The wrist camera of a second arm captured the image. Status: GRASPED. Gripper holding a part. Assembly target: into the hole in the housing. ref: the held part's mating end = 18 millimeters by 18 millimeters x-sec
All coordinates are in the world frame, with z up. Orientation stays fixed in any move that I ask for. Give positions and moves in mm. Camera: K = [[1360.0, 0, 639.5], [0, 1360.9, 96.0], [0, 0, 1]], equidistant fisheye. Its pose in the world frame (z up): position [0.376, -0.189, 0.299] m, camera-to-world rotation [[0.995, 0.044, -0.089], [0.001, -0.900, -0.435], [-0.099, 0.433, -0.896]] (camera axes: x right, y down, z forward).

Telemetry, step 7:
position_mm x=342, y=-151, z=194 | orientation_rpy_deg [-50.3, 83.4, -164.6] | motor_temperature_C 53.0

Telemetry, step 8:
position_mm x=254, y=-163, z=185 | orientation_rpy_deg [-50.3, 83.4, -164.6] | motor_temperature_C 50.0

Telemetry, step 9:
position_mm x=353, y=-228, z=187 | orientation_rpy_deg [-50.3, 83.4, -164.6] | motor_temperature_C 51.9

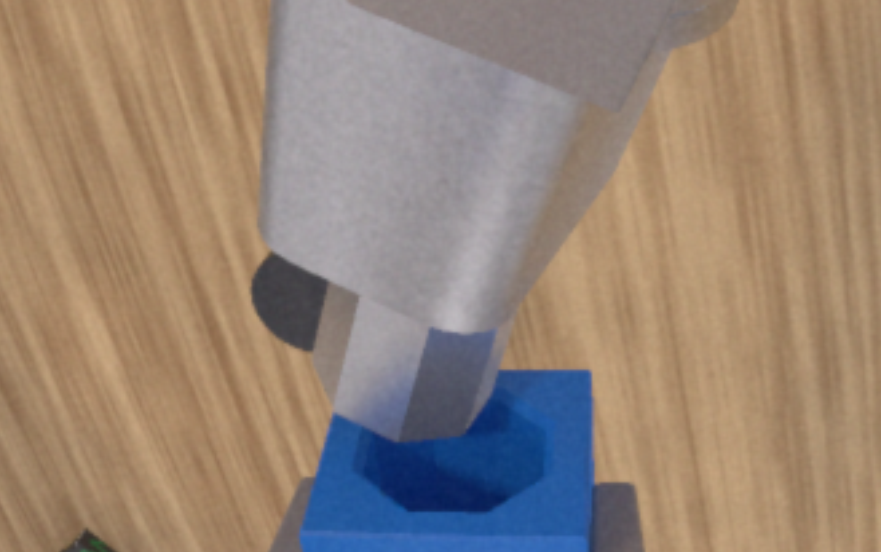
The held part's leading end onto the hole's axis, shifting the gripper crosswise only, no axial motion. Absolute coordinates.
x=360, y=-228, z=193
